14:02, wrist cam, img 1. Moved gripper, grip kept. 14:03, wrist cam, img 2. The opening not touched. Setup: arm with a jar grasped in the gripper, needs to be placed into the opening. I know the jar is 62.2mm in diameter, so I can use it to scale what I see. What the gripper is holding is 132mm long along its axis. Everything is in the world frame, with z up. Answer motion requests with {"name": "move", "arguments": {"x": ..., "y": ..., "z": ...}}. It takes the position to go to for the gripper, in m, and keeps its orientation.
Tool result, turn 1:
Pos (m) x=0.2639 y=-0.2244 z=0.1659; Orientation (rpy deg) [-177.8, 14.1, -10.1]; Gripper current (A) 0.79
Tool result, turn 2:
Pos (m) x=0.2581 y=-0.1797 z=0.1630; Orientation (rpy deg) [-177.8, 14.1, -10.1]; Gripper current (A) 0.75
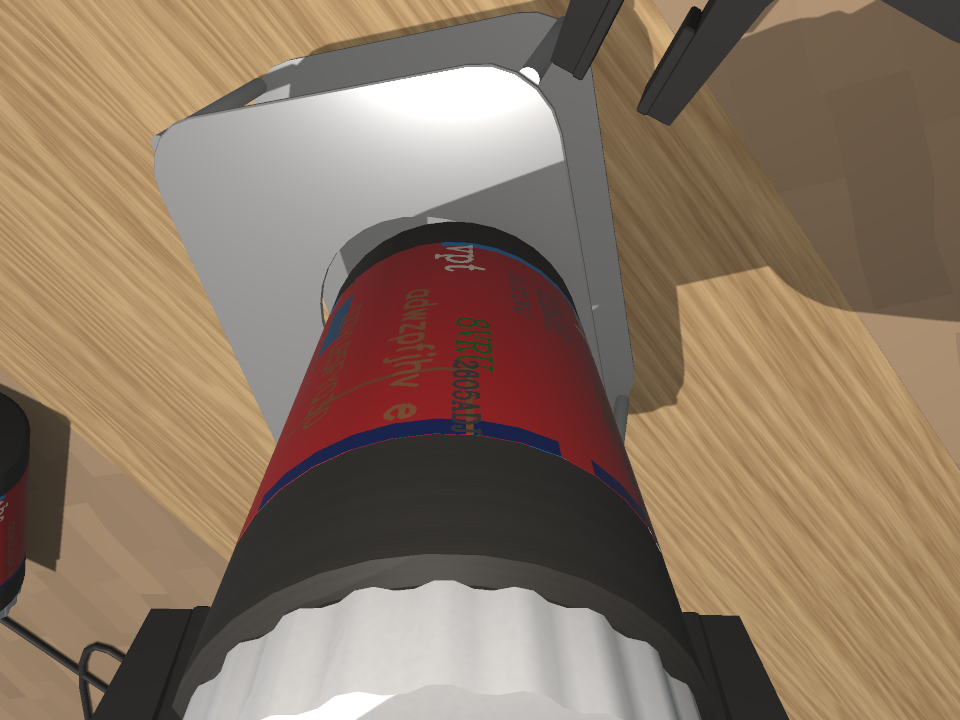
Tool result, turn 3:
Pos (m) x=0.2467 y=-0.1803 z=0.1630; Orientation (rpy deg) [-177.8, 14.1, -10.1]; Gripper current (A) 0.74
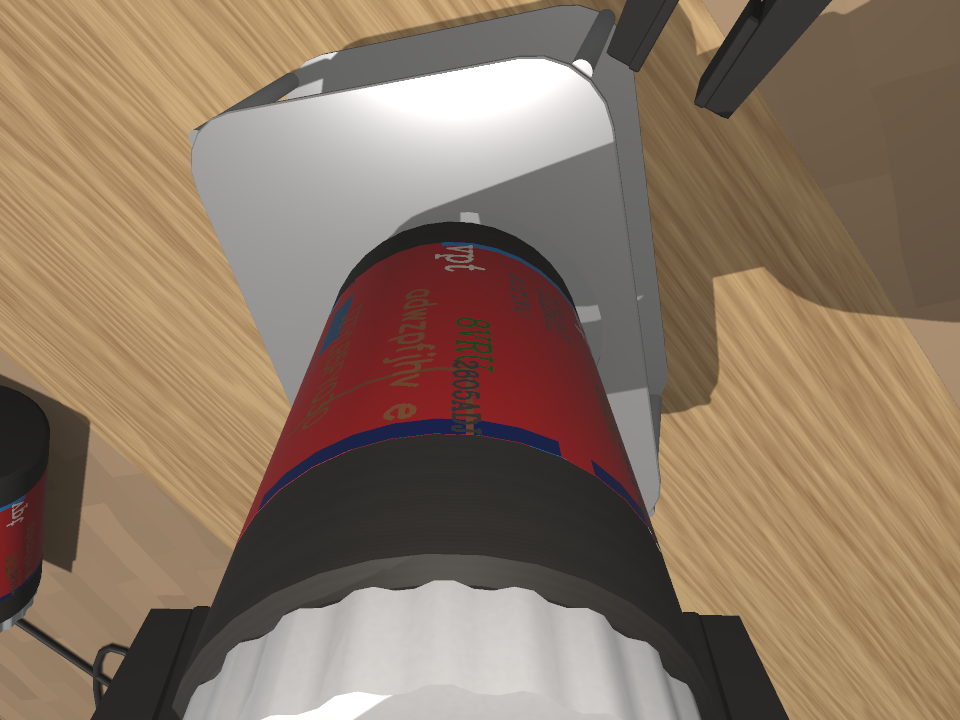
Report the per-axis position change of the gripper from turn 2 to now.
x=-0.0114 y=-0.0006 z=0.0000
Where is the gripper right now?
x=0.2467 y=-0.1803 z=0.1630
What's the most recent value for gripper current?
0.74 A
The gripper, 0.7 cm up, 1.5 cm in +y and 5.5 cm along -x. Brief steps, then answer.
Now at x=0.2467 y=-0.1803 z=0.1630
Move by x=-0.0550 y=0.0150 z=0.0070
x: 0.2467 - 0.0550 = 0.1917
y: -0.1803 + 0.0150 = -0.1653
z: 0.1630 + 0.0070 = 0.1700
So: {"name": "move", "arguments": {"x": 0.1917, "y": -0.1653, "z": 0.1700}}
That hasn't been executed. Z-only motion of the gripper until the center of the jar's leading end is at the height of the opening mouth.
{"name": "move", "arguments": {"x": 0.2467, "y": -0.1803, "z": 0.1522}}
